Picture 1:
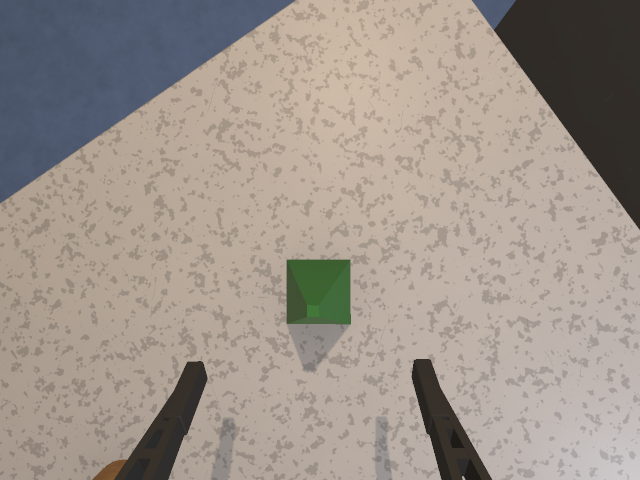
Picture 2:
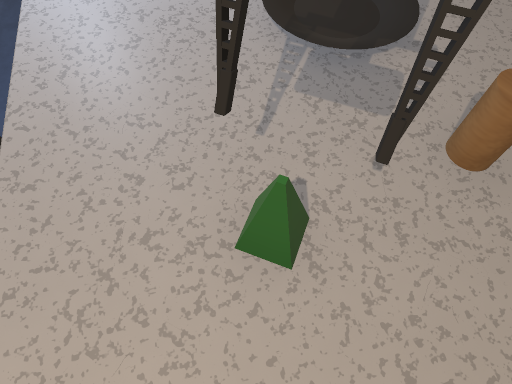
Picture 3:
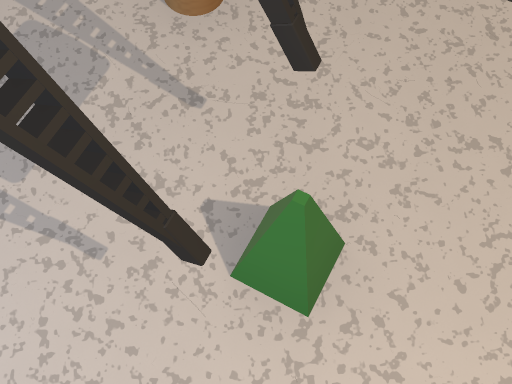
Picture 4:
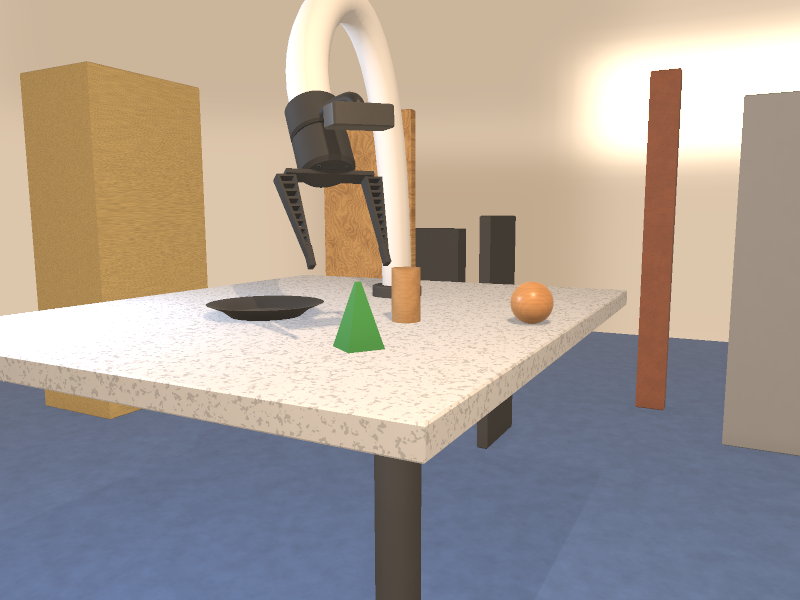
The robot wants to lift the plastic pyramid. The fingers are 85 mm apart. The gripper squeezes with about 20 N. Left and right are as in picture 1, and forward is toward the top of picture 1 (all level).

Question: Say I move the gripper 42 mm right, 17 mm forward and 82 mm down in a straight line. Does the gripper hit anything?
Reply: Yes.
